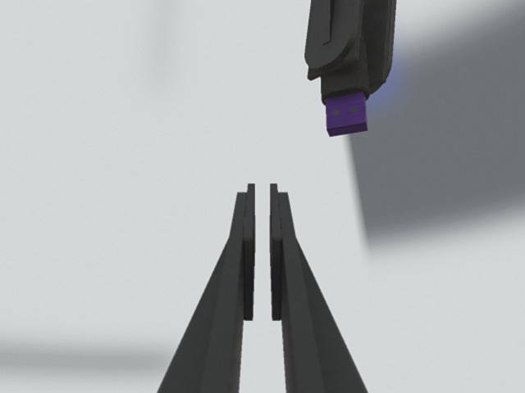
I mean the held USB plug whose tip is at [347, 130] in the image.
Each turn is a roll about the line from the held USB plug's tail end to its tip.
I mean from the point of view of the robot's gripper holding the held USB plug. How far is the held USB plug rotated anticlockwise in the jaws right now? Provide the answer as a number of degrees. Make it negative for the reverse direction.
26
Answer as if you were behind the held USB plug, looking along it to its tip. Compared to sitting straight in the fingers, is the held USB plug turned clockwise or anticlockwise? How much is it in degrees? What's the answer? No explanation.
Anticlockwise, 26 deg
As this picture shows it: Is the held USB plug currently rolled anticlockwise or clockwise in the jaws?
Clockwise
